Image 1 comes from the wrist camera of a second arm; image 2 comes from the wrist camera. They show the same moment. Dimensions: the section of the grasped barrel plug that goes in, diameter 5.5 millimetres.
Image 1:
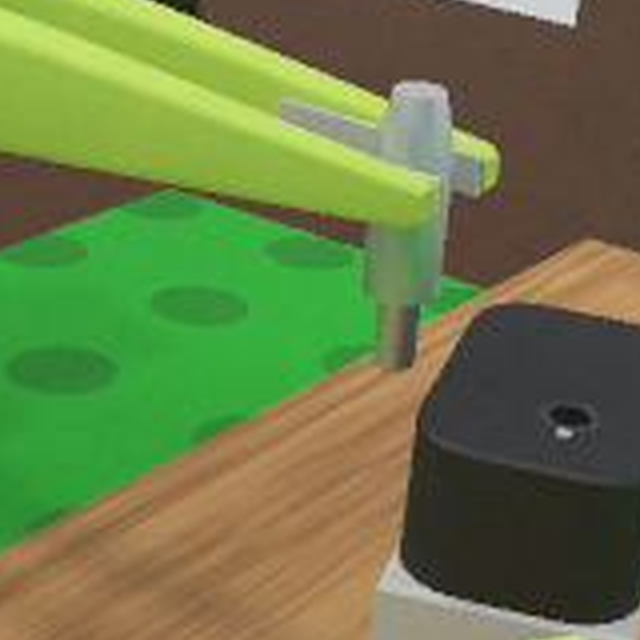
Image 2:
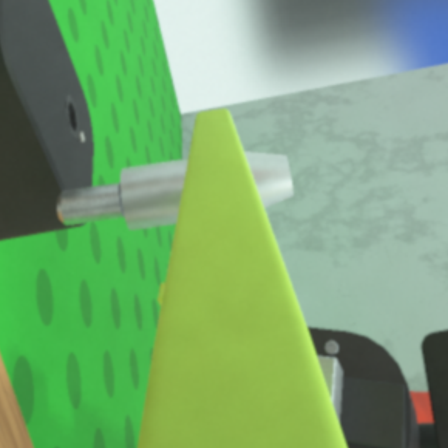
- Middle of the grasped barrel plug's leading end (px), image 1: (392, 366)
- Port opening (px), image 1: (570, 416)
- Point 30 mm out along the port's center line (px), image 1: (610, 192)
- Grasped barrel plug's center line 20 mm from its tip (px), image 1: (407, 224)
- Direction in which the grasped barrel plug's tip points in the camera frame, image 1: [-0.11, 0.86, 0.49]
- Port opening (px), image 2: (72, 116)
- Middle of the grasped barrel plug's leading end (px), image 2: (60, 208)
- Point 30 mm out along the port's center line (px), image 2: (227, 87)
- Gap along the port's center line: 0.2 mm
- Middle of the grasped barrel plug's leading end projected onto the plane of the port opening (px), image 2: (58, 208)
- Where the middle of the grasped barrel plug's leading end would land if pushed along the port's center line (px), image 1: (392, 368)
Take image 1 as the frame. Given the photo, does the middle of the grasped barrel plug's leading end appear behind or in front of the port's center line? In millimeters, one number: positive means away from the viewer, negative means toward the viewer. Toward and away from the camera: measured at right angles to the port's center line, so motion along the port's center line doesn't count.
+6.5
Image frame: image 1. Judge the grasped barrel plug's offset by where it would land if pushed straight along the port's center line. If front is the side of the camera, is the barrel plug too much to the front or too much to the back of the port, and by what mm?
Too much to the back, 6.5 mm.
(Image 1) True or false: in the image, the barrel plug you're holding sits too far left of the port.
True
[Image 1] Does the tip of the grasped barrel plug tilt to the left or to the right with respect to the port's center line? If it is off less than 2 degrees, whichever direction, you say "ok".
ok
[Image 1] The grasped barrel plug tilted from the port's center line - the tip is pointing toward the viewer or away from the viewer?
Away
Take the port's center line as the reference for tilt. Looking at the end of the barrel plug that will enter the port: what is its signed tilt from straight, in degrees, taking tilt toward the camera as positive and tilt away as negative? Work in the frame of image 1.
-2°
